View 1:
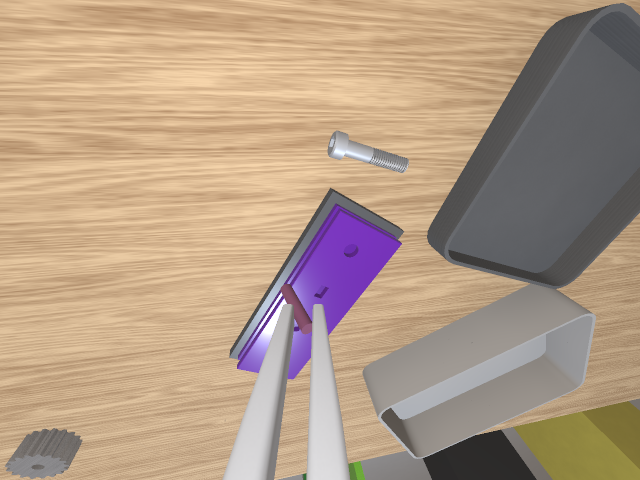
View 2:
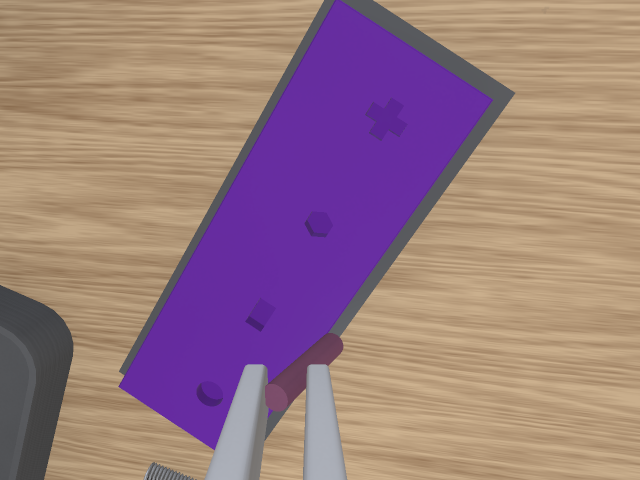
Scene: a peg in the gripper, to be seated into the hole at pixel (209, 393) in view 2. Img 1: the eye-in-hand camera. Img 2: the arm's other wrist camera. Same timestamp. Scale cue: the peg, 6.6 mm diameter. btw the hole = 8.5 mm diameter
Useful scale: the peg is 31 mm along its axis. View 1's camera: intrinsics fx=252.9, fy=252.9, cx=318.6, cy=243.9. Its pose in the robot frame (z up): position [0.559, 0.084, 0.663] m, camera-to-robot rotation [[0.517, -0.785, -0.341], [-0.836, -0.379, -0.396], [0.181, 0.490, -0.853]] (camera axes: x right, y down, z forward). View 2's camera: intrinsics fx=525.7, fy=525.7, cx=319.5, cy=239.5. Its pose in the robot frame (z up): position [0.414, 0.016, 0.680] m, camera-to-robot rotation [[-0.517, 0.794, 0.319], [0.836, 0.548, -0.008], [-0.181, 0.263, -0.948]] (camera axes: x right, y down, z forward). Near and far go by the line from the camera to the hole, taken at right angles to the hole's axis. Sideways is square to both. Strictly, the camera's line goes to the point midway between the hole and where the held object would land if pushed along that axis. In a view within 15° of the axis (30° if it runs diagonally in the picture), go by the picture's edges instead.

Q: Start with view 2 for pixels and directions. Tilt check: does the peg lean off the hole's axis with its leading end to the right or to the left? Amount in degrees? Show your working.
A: Leading end at [332, 344]
30 mm back along its center line: [277, 395]
If it were straight, that would be at [310, 405]
The difference has a component of 33.6 px to the left
At about 4.51 px/mm, that's 33.6 / 4.51 = 7.5 mm
Its tail end leans asin(7.5 / 30) = 14° that way, so its leading end points to the right
So: 14 degrees right
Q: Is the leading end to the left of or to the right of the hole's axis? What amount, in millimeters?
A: 23.8 mm right
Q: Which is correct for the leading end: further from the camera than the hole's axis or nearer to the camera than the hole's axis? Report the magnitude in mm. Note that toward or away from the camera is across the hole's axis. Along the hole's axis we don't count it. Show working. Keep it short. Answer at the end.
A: View 2: leading end at [332, 344], hole at [209, 393]
View 1: leading end at [286, 288], hole at [351, 250]
Let g be the gap along the axis, d the offset away from view 2's camera, and s the offset to the right in view 2
s ≈ 23.8 mm
In view 2 it looks -28.7 mm out along the axis: 0.62 g + 0.78 d - 0.09 s = -28.7
In view 1 it looks 0.8 mm out along the axis: 0.59 g - 0.46 d - 0.67 s = 0.8
Solving: g = 1.1 mm, d = -35.0 mm
So: 35.0 mm nearer
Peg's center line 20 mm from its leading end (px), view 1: [299, 312]
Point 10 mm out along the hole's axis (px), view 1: [356, 260]
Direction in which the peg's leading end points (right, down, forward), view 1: [-0.43, -0.48, 0.76]
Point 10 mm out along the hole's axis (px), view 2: [196, 413]
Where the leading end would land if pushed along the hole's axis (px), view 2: [332, 342]
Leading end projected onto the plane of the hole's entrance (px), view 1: [285, 287]
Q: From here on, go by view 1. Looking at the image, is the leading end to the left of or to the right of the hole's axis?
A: Left
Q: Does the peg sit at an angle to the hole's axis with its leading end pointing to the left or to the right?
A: Left
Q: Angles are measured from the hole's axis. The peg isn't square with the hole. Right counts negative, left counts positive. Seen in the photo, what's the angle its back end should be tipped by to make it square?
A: 14°
